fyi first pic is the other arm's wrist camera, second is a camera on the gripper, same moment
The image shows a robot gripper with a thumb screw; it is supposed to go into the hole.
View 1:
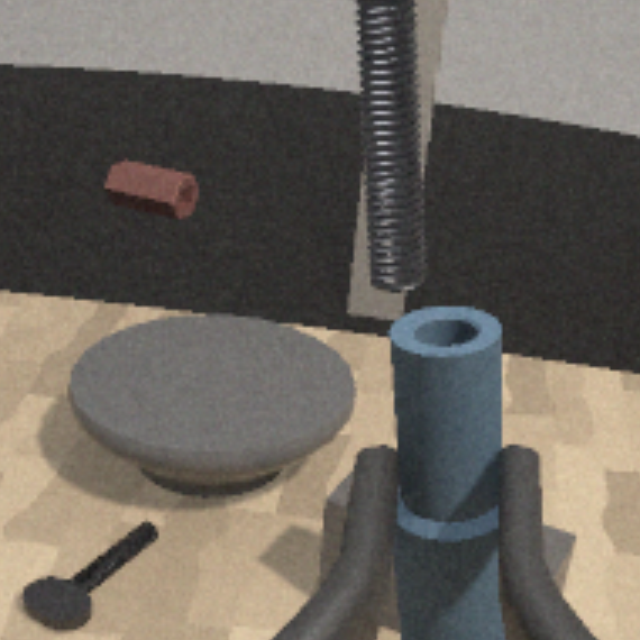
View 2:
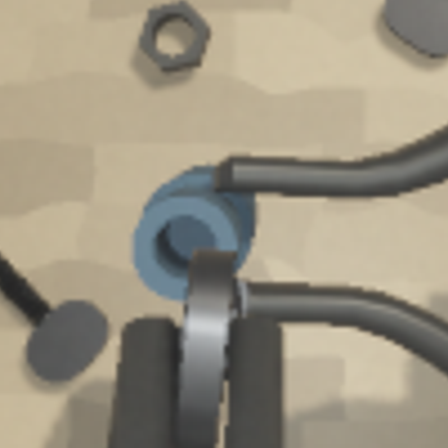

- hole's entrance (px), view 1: (445, 330)
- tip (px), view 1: (398, 281)
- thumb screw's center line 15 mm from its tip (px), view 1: (391, 143)
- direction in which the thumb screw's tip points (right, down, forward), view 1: [0.00, 0.81, 0.58]
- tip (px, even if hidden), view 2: (222, 297)
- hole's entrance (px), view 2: (183, 249)
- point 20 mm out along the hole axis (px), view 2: (170, 268)
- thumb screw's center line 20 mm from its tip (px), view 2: (214, 326)
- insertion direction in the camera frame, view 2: [0.01, -0.17, 0.99]
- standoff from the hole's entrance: 8.2 mm
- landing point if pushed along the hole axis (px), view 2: (225, 288)
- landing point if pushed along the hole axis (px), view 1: (402, 351)
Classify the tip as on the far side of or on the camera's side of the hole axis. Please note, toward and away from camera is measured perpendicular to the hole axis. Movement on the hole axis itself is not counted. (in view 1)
camera's side
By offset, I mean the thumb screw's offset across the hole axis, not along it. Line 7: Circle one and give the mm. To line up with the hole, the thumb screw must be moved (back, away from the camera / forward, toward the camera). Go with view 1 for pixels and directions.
Back, away from the camera, 4.7 mm
